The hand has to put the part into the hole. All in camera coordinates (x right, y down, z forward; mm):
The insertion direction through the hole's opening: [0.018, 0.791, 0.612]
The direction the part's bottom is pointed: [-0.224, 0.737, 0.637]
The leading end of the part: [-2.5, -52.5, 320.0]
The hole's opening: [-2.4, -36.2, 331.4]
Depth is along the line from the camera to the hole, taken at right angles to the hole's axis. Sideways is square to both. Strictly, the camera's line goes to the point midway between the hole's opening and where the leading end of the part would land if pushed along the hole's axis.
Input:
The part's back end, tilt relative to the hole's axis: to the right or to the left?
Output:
Right
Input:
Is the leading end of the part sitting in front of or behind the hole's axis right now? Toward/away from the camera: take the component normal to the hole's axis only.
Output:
Behind
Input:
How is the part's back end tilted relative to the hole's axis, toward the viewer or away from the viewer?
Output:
Toward
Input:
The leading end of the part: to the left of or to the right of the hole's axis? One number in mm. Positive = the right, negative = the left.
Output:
0.3
